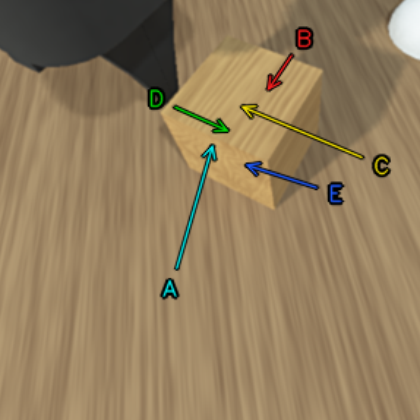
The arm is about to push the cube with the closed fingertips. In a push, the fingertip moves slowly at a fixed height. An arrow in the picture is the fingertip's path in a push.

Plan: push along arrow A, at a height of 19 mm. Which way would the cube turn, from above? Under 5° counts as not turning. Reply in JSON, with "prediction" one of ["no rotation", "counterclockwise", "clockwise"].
{"prediction": "clockwise"}
